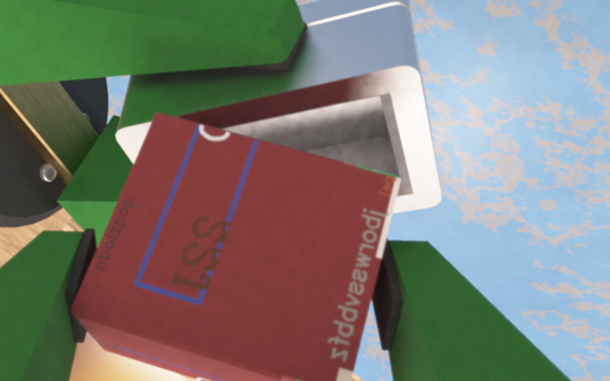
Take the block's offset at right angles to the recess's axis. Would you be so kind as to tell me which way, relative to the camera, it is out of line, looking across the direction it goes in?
Toward the camera
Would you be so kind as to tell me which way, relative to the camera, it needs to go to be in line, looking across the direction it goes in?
Away from the camera
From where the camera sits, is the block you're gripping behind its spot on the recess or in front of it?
In front
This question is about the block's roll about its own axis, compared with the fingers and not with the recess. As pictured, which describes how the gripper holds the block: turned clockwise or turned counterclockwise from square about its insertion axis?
It's held turned counterclockwise from square.
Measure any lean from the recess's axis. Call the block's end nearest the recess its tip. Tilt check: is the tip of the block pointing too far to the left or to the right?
right
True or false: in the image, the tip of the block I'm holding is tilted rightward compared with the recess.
True
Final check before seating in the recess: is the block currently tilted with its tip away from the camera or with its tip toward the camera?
It is tilted with its tip 13° toward the camera.
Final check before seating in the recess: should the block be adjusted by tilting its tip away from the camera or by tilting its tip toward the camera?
It should be adjusted by tilting its tip 13° away from the camera.
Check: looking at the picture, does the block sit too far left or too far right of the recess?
Too far left
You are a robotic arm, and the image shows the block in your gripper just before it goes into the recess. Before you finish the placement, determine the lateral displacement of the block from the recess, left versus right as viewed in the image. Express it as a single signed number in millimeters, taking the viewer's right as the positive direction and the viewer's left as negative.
-1.8 mm
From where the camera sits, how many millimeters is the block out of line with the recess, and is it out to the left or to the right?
1.8 mm, to the left
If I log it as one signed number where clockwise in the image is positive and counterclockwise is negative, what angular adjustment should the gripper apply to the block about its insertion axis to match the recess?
-22°
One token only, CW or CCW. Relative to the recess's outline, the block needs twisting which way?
CCW
